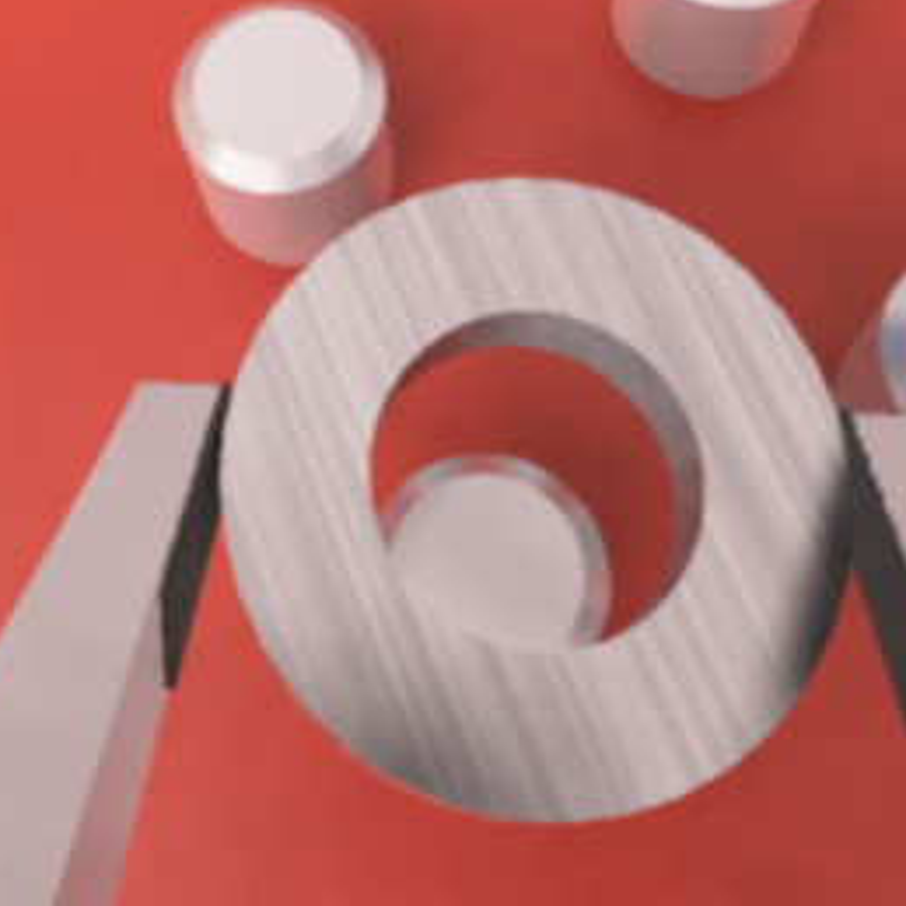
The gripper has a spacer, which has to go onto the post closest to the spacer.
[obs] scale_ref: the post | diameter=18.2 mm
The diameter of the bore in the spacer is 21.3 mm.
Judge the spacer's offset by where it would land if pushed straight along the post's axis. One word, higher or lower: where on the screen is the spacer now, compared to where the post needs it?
higher
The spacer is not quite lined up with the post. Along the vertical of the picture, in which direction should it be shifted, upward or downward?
Downward
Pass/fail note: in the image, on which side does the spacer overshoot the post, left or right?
Right
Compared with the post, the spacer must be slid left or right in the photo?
Left
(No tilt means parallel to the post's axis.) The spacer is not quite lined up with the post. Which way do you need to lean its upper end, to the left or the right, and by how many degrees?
To the left, 6°
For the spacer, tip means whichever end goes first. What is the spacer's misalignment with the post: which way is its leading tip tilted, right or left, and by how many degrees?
Left, 6 degrees
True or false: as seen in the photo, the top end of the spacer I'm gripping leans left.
False
